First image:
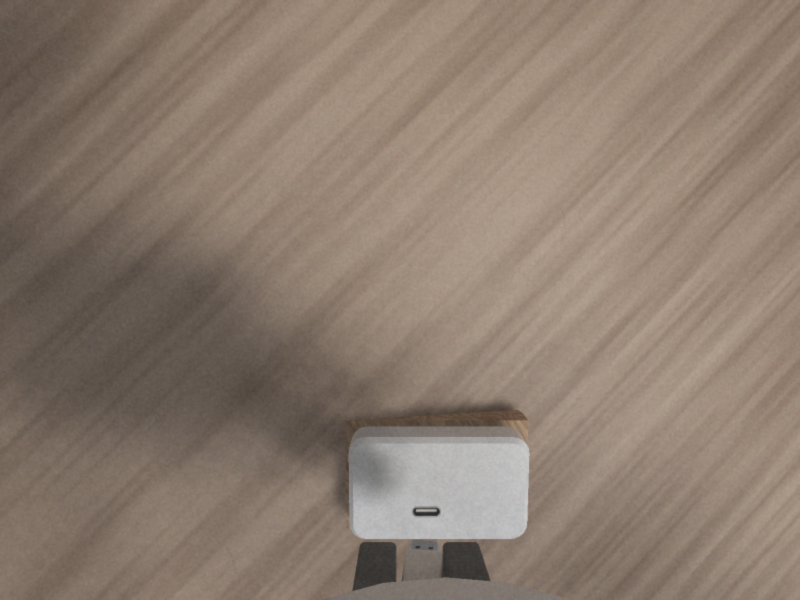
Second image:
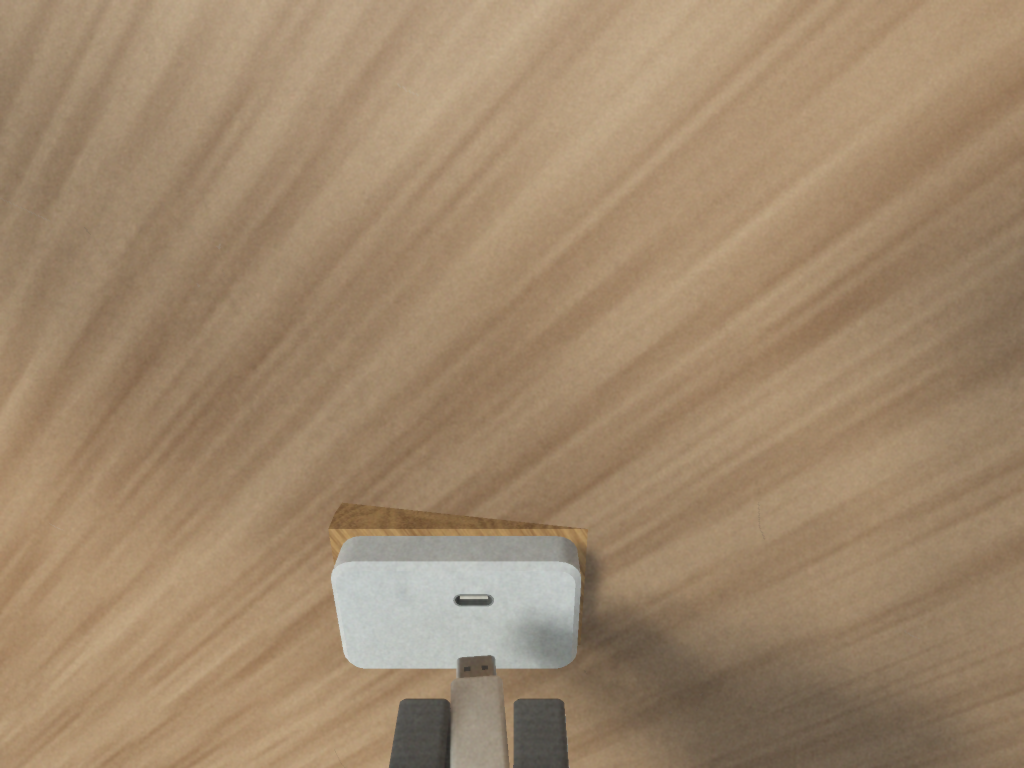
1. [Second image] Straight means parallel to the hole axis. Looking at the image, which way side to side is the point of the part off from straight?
Left
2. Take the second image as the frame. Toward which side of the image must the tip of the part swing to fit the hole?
Right
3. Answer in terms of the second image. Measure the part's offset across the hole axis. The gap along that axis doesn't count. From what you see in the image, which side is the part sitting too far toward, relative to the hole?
The right
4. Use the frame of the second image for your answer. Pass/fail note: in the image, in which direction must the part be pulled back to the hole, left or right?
Left
